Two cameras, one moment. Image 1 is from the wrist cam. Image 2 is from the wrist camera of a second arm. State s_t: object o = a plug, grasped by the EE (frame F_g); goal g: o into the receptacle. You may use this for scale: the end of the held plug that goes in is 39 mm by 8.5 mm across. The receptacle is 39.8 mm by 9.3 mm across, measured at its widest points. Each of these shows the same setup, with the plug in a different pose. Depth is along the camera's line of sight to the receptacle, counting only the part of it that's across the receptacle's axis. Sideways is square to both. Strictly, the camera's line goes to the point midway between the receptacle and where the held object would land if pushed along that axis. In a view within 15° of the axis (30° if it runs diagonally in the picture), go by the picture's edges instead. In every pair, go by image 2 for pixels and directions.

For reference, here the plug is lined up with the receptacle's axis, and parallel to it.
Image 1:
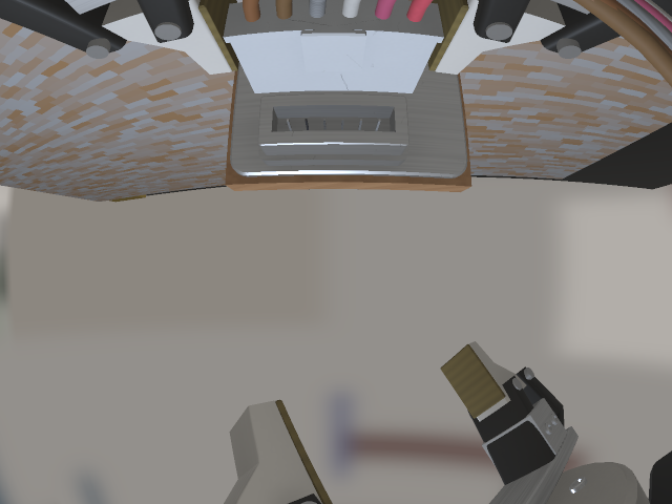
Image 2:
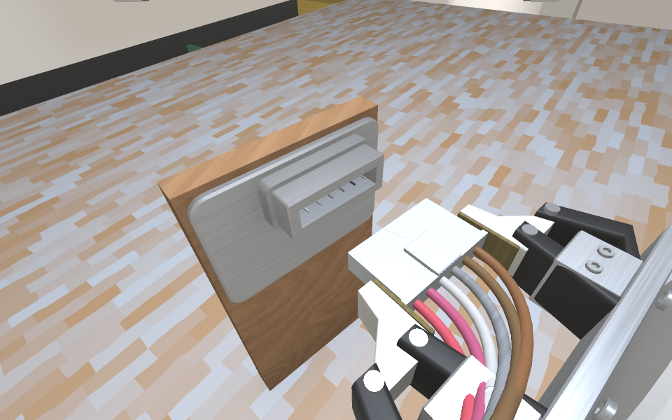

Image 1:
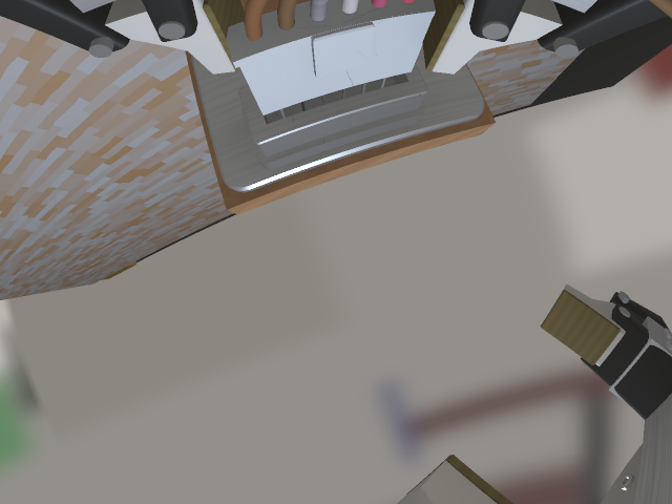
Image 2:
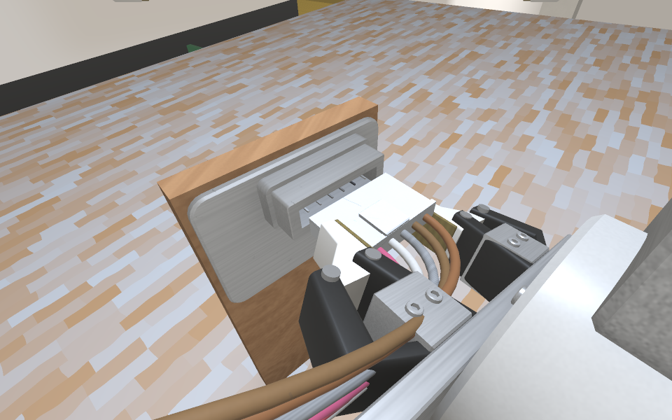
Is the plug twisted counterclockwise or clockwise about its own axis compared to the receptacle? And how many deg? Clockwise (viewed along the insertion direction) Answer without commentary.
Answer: 0°

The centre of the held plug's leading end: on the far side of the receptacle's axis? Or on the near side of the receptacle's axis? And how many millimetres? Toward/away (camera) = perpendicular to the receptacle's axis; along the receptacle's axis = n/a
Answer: 0 mm

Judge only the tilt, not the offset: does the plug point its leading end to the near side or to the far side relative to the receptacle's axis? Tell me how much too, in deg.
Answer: 0°

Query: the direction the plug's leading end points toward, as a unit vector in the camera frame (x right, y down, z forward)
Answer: [-0.64, -0.52, 0.57]

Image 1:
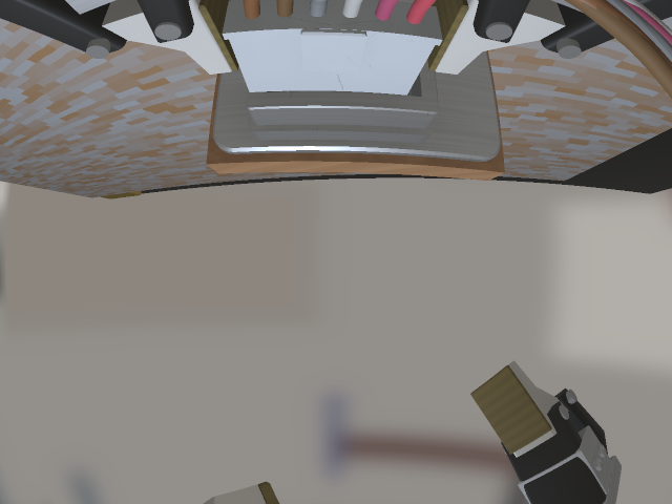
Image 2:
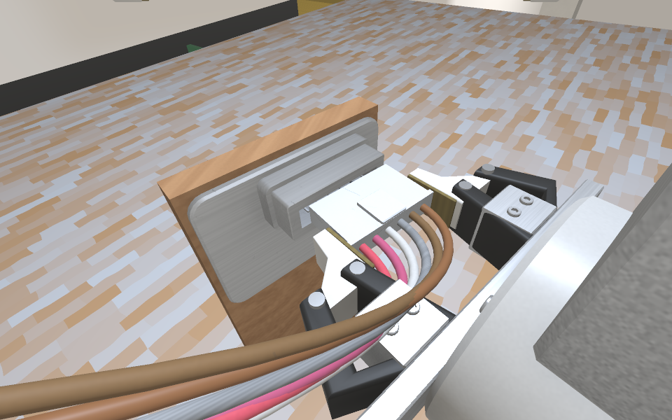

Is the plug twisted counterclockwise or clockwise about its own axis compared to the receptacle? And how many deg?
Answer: counterclockwise, 1°

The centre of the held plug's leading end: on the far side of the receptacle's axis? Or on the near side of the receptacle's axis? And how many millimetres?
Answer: far side, 2 mm

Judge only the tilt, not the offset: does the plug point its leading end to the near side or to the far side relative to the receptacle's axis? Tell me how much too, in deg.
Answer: far side, 1°

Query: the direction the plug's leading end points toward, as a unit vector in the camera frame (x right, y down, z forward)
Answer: [-0.61, -0.53, 0.58]

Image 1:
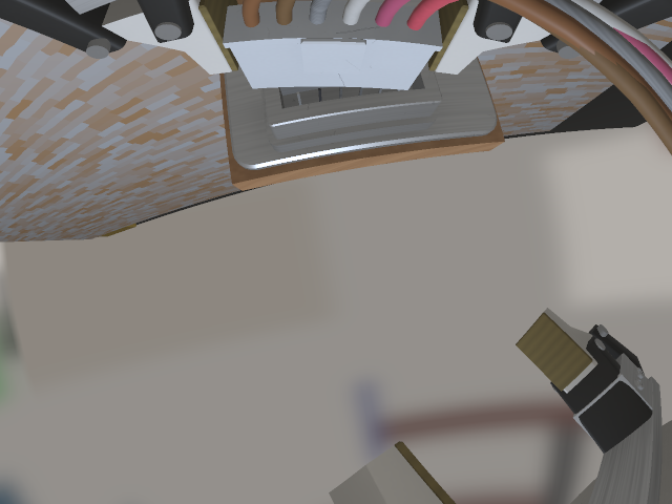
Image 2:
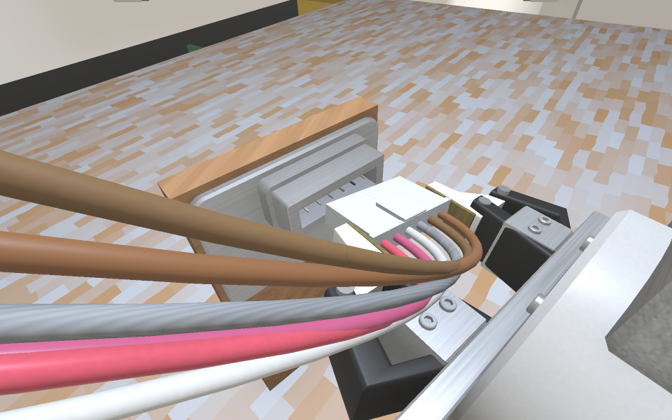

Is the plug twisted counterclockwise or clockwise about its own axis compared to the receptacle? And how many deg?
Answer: clockwise, 11°

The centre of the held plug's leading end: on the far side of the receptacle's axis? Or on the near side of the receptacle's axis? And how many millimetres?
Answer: far side, 4 mm

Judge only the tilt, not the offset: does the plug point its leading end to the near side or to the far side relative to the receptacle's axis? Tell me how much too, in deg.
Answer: far side, 5°

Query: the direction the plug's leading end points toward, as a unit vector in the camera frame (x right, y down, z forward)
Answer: [-0.63, -0.44, 0.64]
